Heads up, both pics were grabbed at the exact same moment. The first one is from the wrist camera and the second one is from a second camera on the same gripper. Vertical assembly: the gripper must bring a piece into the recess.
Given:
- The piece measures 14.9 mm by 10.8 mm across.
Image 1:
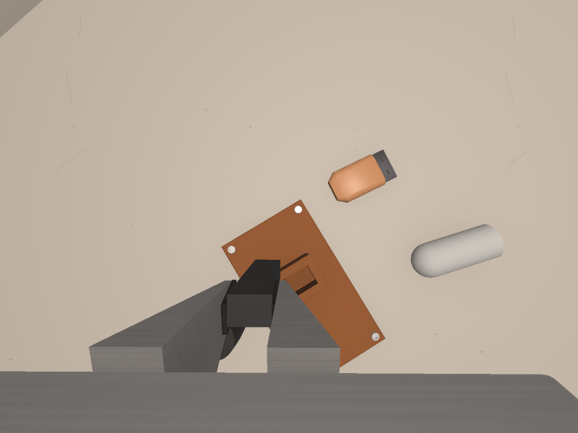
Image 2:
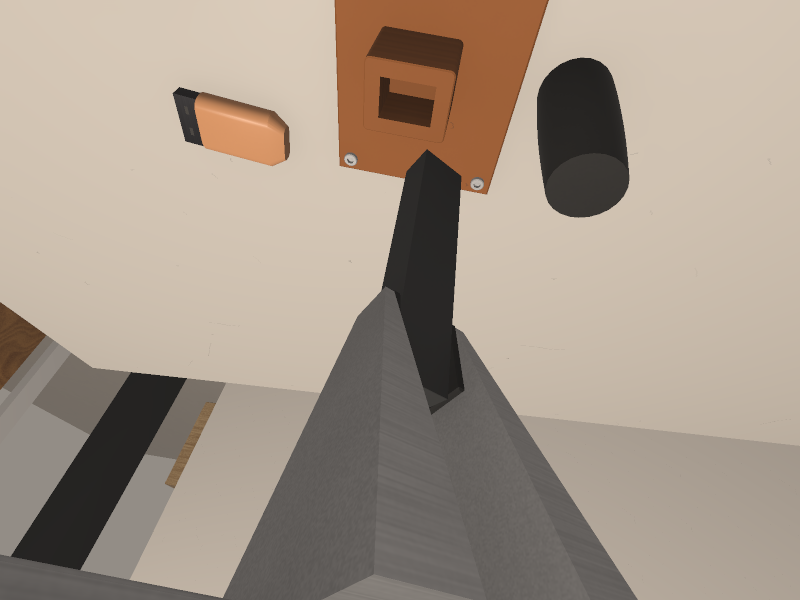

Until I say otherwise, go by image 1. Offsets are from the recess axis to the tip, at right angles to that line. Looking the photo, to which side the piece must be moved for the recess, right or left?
Right

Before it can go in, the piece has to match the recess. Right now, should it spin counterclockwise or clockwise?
counterclockwise

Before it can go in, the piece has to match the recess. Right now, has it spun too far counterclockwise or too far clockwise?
clockwise

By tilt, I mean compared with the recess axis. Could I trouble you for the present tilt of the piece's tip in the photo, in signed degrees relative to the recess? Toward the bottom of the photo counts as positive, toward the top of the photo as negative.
-4°

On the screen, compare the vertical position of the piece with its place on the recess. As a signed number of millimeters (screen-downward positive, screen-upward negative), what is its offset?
-9 mm
